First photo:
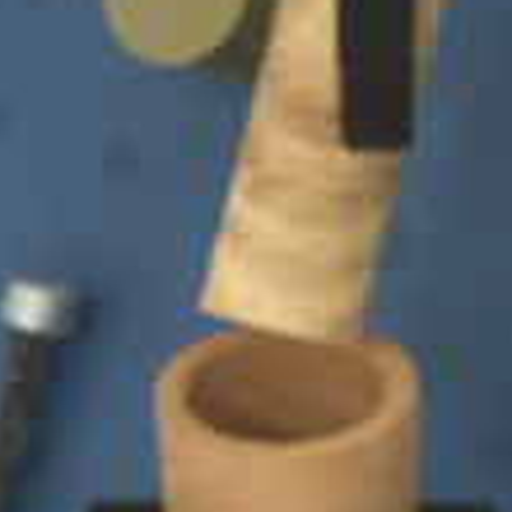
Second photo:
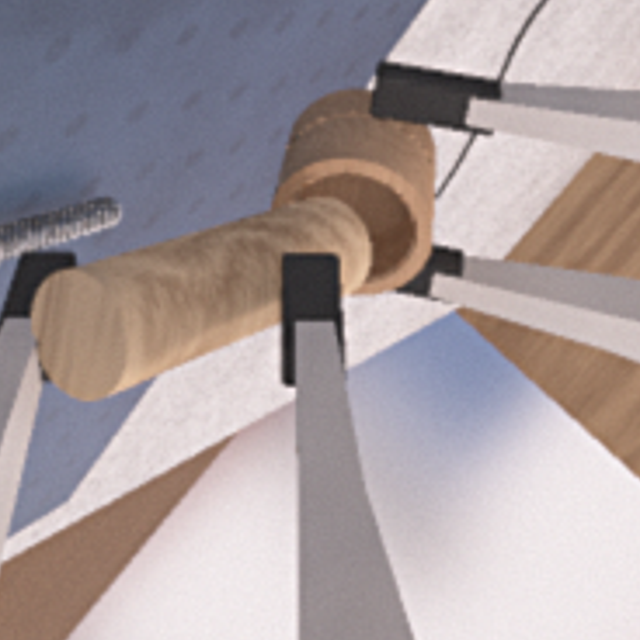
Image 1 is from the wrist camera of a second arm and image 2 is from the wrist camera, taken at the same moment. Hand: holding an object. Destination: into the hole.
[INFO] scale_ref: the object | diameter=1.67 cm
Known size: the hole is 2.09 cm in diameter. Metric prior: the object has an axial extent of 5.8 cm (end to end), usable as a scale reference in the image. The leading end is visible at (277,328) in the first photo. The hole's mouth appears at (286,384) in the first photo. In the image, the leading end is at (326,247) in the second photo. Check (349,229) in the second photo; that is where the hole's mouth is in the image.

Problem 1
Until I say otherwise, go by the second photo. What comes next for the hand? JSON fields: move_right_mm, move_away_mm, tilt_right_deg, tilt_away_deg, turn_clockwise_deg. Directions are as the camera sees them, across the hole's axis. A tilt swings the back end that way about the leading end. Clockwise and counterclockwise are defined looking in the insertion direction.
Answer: {"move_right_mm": 3.3, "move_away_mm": -1.1, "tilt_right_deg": 29, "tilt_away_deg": 16, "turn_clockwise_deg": 0}
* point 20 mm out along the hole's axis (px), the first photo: (278,210)
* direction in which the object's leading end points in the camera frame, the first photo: [-0.25, 0.97, -0.07]
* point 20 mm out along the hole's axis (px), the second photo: (338,303)
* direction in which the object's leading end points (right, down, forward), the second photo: [0.62, -0.06, 0.78]
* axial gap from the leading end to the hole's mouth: 4.7 mm
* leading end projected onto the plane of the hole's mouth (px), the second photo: (329,231)
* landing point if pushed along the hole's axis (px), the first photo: (279,367)
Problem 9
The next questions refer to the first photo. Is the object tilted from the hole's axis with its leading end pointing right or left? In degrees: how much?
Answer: 17° left
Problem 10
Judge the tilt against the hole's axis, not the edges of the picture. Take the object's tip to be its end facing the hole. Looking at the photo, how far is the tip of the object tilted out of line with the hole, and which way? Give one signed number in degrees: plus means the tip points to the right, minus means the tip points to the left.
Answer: -17°
